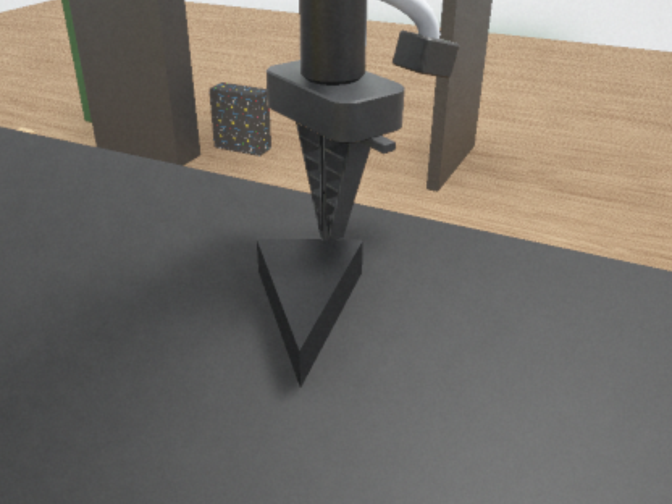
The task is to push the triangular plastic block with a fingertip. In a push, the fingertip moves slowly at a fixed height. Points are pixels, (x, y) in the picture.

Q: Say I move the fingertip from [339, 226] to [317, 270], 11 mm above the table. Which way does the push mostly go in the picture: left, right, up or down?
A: down

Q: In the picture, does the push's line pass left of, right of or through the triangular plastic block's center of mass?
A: Through it

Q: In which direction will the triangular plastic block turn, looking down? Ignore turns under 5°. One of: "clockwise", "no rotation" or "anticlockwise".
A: no rotation
